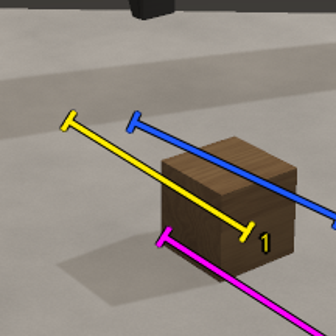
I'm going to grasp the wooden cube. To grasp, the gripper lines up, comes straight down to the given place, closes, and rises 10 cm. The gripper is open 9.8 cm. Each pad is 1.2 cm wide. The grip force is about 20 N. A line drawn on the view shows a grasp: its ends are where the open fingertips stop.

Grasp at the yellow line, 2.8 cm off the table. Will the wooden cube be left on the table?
Yes.
